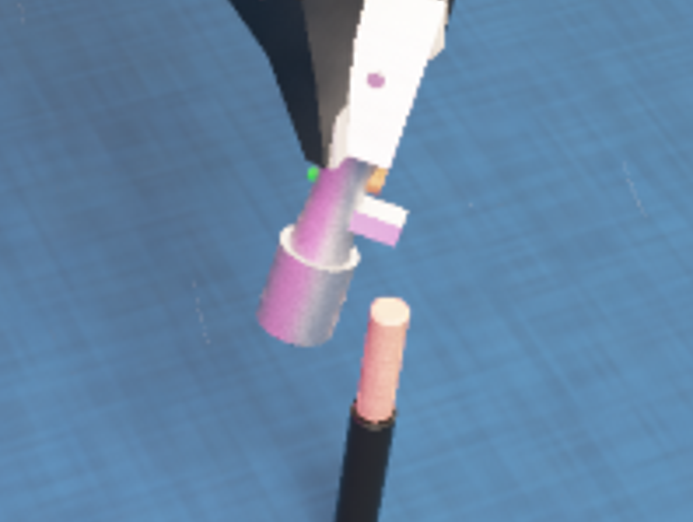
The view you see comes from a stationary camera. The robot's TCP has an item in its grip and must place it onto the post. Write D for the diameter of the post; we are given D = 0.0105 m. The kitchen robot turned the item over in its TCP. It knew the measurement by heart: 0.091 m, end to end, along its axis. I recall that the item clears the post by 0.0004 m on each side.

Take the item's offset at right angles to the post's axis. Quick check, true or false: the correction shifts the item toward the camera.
False
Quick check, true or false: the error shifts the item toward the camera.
True
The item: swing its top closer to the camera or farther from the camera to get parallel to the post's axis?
Closer
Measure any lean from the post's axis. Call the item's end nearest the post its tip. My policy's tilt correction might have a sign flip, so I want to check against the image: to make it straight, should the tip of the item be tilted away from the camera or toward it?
The tip should be tilted away from the camera.
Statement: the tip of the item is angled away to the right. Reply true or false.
false
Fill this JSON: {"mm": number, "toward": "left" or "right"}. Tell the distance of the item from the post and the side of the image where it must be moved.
{"mm": 24.5, "toward": "right"}
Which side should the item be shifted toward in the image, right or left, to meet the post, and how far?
Right, 24.5 mm
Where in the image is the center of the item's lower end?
(293, 323)
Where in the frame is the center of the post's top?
(390, 308)
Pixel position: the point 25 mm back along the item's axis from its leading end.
(321, 243)
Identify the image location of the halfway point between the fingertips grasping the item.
(376, 100)
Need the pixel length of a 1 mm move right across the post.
3.7
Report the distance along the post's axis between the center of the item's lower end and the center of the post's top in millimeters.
10.8 mm
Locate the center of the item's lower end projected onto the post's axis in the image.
(394, 280)
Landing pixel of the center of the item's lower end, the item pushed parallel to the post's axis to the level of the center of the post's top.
(290, 350)
